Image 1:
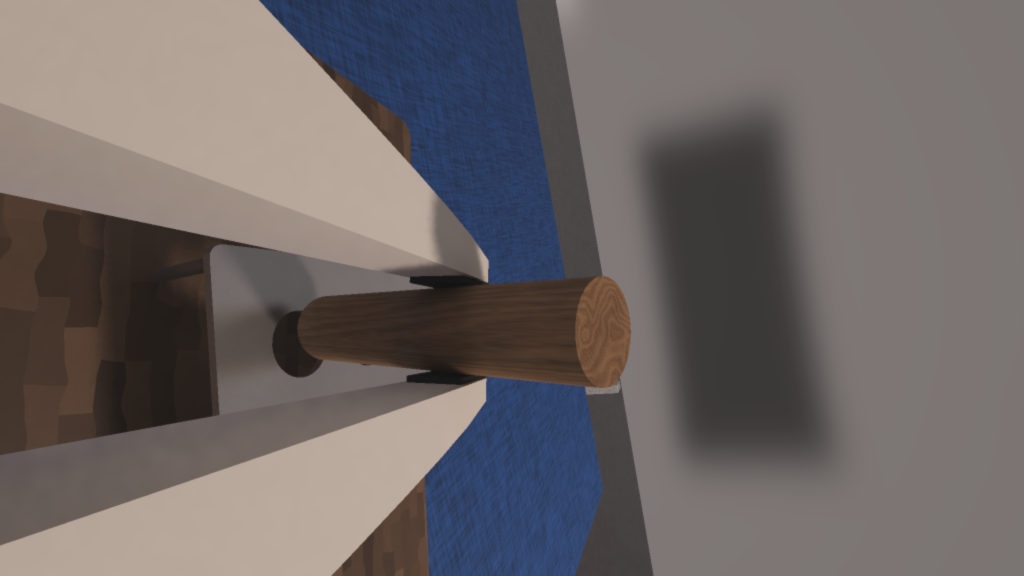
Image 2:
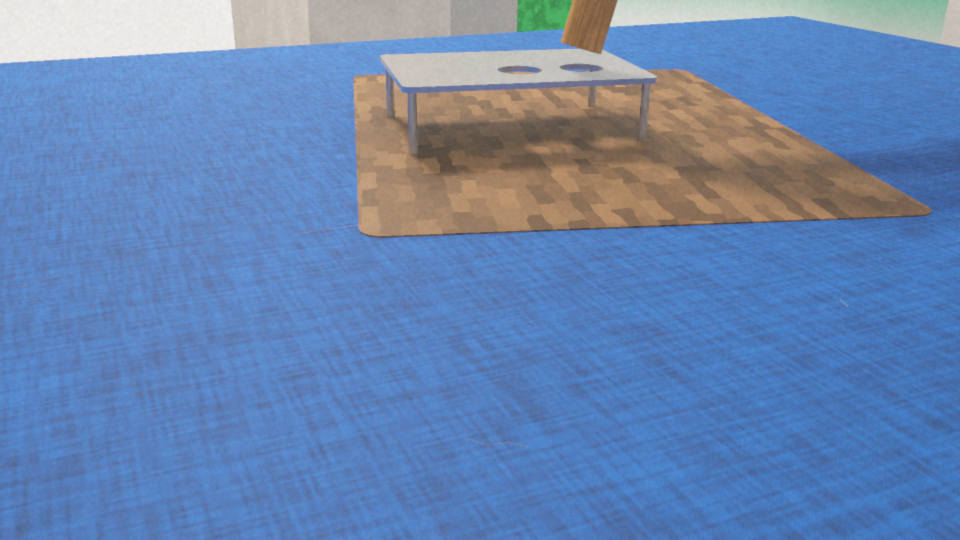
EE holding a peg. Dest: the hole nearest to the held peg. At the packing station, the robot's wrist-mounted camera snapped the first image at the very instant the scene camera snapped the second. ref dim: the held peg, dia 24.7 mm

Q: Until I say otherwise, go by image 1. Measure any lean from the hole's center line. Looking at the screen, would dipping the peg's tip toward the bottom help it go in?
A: Yes

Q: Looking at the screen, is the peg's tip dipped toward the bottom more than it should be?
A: No

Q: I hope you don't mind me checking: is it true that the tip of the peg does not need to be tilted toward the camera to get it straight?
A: No

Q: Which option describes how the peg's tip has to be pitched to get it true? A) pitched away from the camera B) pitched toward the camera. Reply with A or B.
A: B

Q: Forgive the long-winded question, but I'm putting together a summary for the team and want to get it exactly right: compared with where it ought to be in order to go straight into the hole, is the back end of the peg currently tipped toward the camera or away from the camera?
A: Toward

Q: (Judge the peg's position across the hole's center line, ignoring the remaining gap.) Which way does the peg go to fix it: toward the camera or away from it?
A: Toward the camera, 2.9 mm.

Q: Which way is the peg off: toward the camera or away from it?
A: Away from the camera, 2.9 mm.

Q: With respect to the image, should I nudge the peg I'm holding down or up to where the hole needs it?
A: down

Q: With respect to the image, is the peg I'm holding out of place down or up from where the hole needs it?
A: up

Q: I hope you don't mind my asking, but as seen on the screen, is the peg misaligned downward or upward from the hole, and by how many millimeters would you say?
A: Upward, 4.7 mm
